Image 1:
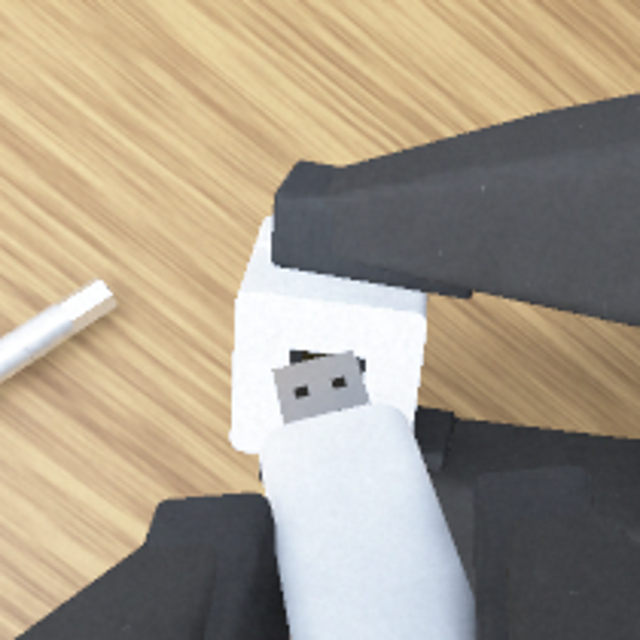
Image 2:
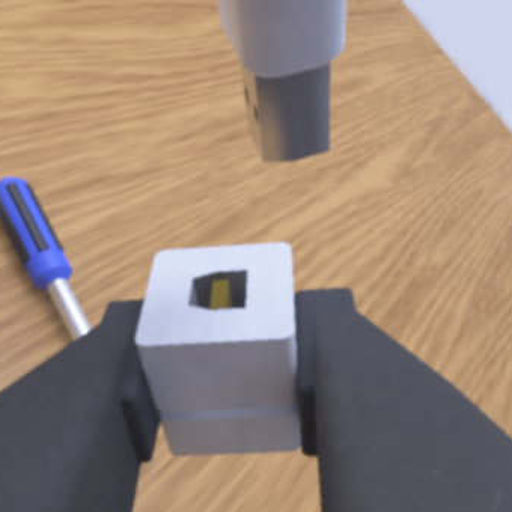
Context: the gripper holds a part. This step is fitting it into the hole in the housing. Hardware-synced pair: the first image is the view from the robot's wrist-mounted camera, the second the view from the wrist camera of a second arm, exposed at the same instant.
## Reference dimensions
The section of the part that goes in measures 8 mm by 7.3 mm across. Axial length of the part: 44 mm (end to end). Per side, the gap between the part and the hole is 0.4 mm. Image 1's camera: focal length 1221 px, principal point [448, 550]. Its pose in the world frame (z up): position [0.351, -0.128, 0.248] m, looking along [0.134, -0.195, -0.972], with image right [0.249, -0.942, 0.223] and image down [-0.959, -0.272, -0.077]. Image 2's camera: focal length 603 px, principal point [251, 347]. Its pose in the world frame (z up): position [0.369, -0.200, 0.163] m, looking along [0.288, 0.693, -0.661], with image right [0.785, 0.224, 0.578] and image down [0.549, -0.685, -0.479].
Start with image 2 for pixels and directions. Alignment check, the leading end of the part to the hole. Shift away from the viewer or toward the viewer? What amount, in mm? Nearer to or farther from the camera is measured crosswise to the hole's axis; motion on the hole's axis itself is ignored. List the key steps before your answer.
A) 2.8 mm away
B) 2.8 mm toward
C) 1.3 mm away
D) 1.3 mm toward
Image 2: leading end at [286, 140], hole at [218, 289]
Image 1: leading end at [320, 390], hole at [325, 384]
Let g be the gap along the axis, d the offset away from image 2's camera, and s the offset to the right in image 2
s ≈ 10.6 mm
In image 2 it looks 15.5 mm out along the axis: 0.79 g + 0.61 d - 0.05 s = 15.5
In image 1 it looks -0.4 mm across the axis (right is positive): -0.99 d - 0.16 s = -0.4
Solving: g = 21.3 mm, d = -1.3 mm
Answer: C
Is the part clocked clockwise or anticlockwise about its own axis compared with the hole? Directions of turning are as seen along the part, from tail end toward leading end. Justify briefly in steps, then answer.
Across its leading end, its midline runs from [256, 148] to [317, 132]
Matched to the hole, that would run from [254, 143] to [318, 137]
So it's rolled about 17° anticlockwise
Answer: Anticlockwise
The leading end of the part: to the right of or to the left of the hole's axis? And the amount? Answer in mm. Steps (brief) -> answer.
Leading end at [286, 140], hole at [218, 289]
Gap along the axis ≈ 21.1 mm
Pushed straight in, it lands at [294, 287]
Its miss has a component of 76.1 px to the right
Scale that way ≈ 7.2 px/mm
Offset = 76.1 / 7.2 = 10.6 mm
Answer: 10.6 mm right
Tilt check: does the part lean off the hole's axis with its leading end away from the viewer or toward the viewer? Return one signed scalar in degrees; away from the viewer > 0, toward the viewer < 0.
13
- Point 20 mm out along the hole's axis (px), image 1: [309, 476]
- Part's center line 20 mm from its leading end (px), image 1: [352, 507]
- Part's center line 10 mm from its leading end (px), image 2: [281, 56]
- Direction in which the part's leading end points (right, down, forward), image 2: [0.10, 0.56, 0.83]
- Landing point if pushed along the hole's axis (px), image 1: [336, 300]
